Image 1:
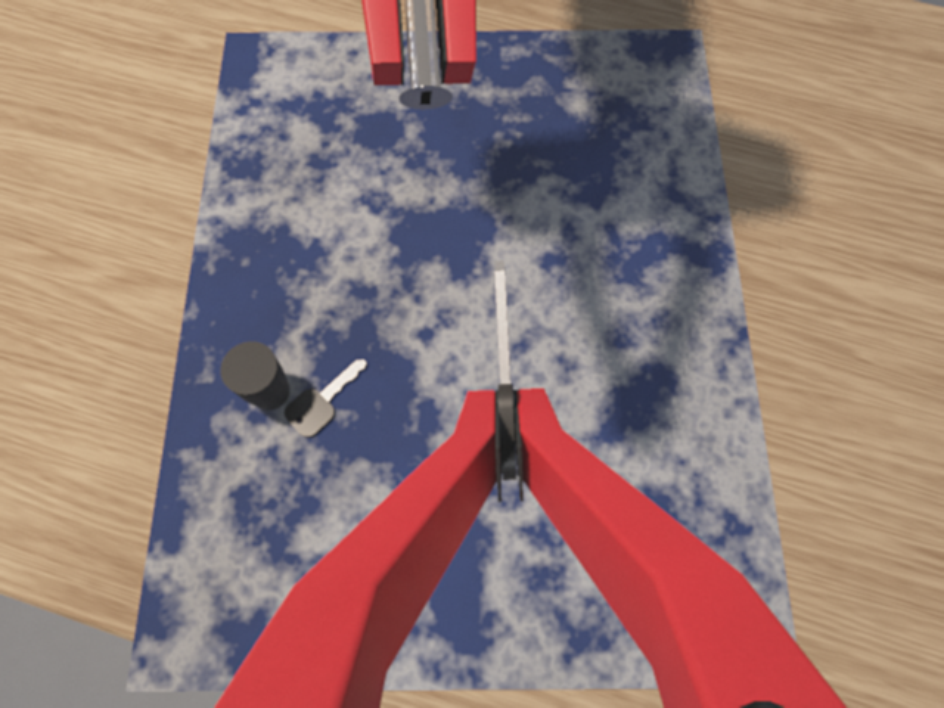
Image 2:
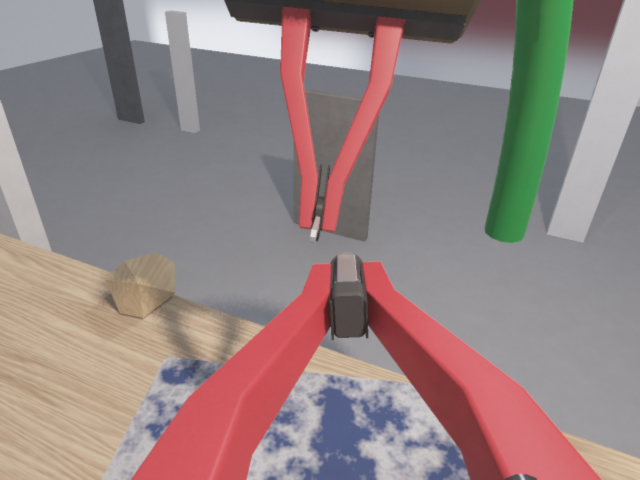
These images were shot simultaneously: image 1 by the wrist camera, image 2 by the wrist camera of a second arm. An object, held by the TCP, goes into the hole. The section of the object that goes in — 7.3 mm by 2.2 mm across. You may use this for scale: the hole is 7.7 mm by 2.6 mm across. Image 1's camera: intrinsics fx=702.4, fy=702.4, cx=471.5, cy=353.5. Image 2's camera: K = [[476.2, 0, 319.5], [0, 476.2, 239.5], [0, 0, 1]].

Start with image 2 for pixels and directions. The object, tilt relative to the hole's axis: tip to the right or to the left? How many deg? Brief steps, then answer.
Tip at (312, 239)
50 mm back along its center line: (319, 214)
If it were straight, that would be at (317, 214)
The difference has a component of 2.5 px to the right
At about 1.79 px/mm, that's 2.5 / 1.79 = 1.4 mm
Its tail end leans asin(1.4 / 50) = 2° that way, so its tip points to the left
Answer: Left, 2°

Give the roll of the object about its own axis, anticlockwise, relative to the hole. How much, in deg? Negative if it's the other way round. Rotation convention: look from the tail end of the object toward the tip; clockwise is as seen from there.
11

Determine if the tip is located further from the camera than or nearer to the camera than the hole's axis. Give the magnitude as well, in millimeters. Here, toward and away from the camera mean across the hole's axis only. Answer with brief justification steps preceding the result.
Image 2: tip at (312, 239), hole at (346, 269)
Image 1: tip at (499, 261), hole at (425, 97)
Let g be the gap along the axis, d the offset away from image 2's camera, and s the offset to the right in image 2
s ≈ -14.9 mm
In image 2 it looks 14.4 mm out along the axis: 0.34 g - 0.93 d - 0.12 s = 14.4
In image 1 it looks 37.9 mm out along the axis: 0.91 g + 0.41 d + 0.02 s = 37.9
Solving: g = 41.3 mm, d = 1.5 mm
Answer: Further, 1.5 mm

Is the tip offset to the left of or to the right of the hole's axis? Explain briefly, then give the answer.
Tip at (312, 239), hole at (346, 269)
Gap along the axis ≈ 41.3 mm
Pushed straight in, it lands at (306, 269)
Its miss has a component of 39.9 px to the left
Scale that way ≈ 2.67 px/mm
Offset = 39.9 / 2.67 = 14.9 mm
Answer: Left
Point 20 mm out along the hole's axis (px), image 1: (431, 178)
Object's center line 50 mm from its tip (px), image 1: (510, 470)
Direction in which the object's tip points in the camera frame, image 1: [-0.05, -1.00, 0.07]
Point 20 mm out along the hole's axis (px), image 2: (346, 252)
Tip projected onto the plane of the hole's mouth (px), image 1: (486, 95)
